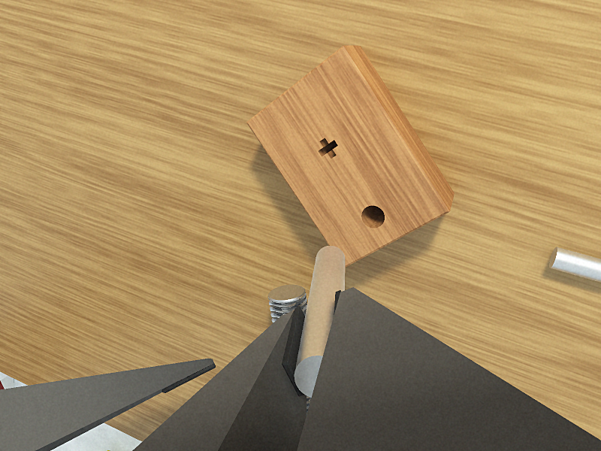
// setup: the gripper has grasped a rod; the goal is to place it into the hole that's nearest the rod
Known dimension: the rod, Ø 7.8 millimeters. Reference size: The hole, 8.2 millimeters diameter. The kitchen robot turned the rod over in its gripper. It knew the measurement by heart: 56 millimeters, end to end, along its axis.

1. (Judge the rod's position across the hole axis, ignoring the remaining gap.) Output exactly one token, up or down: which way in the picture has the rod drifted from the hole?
up
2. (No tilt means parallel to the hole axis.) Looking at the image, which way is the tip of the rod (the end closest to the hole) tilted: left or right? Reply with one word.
left
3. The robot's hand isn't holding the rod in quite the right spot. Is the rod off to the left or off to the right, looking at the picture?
It's off to the left.
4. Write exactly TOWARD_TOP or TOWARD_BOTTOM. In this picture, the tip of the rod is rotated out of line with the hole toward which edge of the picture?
TOWARD_BOTTOM
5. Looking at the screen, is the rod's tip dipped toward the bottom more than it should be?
Yes
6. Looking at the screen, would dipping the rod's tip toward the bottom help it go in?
No
